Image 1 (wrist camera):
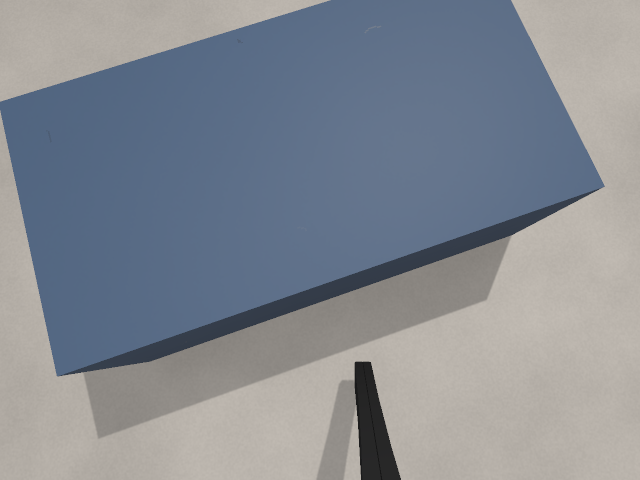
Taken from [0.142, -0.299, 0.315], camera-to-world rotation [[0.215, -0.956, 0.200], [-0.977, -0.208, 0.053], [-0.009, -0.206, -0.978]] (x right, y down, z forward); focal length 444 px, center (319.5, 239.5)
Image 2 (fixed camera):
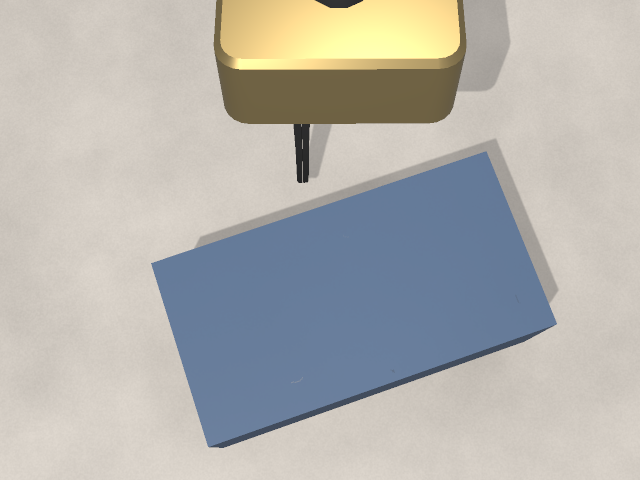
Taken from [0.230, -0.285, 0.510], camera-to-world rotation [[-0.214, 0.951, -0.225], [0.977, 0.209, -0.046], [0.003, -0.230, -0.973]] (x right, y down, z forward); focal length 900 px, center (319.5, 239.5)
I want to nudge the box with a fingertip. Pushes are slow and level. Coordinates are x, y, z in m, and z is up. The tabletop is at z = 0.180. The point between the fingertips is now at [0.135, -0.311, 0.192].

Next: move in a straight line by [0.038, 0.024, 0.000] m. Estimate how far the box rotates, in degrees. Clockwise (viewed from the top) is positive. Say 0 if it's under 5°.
0
